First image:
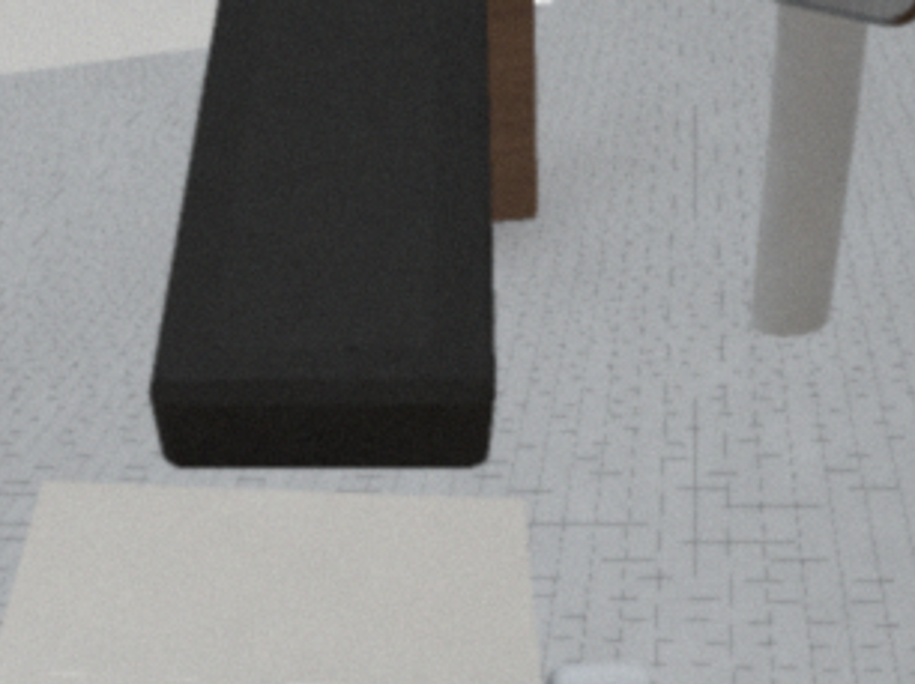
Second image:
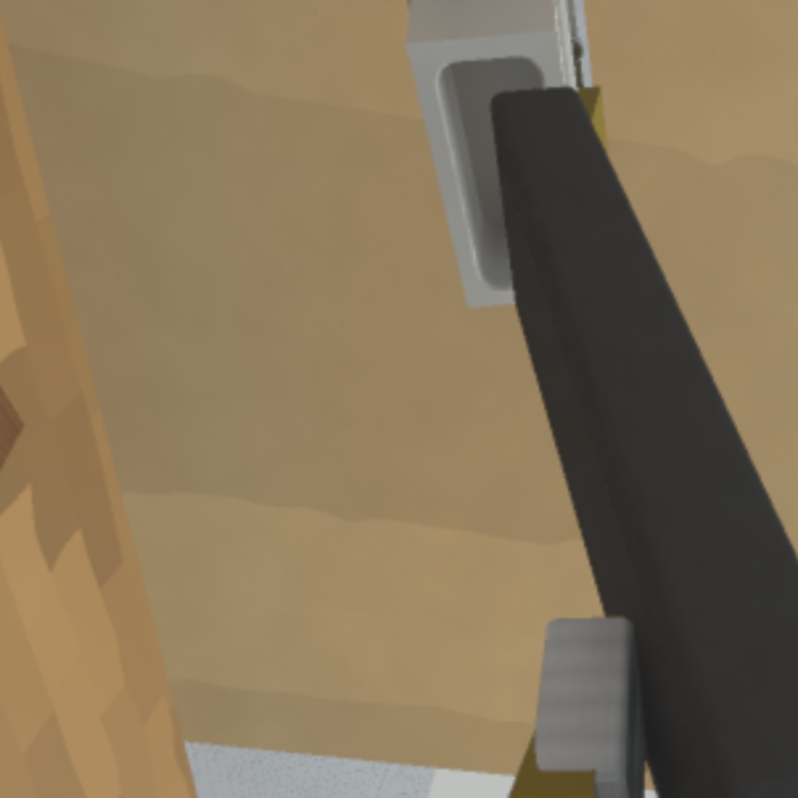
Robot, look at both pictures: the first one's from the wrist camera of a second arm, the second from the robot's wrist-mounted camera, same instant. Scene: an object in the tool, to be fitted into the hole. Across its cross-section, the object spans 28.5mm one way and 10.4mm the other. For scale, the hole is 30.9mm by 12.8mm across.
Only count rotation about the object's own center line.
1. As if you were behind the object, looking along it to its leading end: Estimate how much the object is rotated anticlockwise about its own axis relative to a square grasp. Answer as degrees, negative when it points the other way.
-3
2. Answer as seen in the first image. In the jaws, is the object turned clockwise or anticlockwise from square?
Anticlockwise
